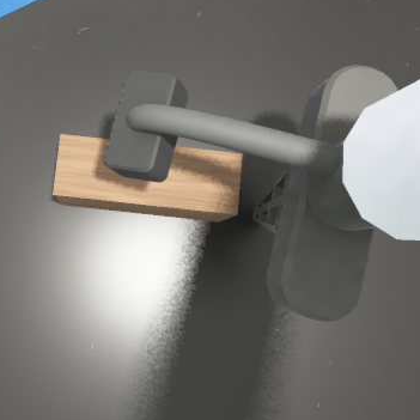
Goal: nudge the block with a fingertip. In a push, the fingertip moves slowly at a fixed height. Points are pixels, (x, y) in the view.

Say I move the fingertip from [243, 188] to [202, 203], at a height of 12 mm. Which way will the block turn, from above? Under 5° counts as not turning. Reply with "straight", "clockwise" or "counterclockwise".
clockwise
